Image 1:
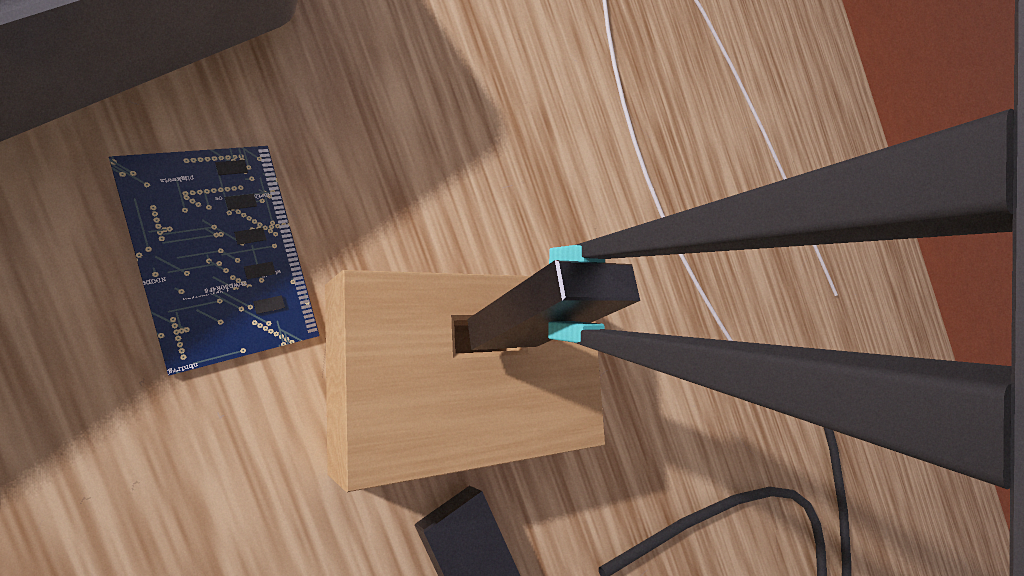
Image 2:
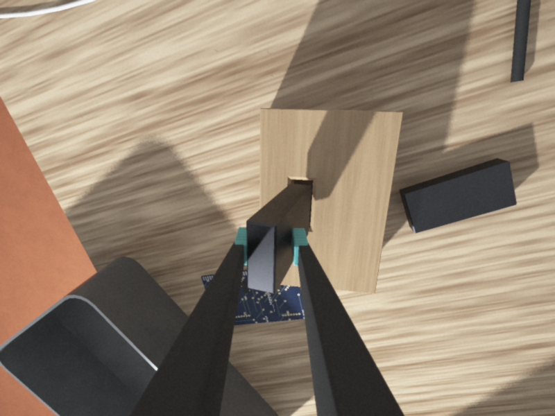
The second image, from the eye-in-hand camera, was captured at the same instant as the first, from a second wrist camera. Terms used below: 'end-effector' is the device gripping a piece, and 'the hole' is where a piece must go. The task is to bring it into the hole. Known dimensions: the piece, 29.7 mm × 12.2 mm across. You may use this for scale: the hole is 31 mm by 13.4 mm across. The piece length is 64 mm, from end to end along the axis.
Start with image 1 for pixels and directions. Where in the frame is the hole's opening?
(491, 335)

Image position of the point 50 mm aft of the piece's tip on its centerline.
(574, 294)

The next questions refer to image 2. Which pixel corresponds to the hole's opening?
(300, 205)

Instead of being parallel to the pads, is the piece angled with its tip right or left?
right

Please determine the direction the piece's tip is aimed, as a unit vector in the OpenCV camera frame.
[0.31, -0.30, 0.90]

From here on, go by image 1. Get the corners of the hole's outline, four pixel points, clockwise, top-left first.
(455, 319), (522, 318), (524, 349), (457, 353)

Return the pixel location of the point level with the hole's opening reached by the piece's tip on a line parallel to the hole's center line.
(492, 335)

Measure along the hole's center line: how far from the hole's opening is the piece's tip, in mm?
8.8 mm

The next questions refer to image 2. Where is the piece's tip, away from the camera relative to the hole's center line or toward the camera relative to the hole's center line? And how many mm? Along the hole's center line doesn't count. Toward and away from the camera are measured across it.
toward, 0.5 mm

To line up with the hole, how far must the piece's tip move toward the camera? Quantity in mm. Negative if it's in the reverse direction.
-0.5

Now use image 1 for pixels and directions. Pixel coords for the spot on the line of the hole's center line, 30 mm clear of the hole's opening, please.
(528, 330)

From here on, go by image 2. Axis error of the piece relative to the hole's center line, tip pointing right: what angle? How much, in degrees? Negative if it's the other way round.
10.5

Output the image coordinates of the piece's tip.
(299, 208)

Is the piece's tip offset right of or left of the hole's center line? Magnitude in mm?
left, 0.1 mm

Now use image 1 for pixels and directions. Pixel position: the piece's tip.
(502, 333)

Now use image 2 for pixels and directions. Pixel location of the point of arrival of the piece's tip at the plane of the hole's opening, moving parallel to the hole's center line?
(300, 204)

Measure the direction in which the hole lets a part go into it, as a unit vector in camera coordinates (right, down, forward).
[0.13, -0.32, 0.94]

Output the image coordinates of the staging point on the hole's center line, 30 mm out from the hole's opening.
(297, 223)
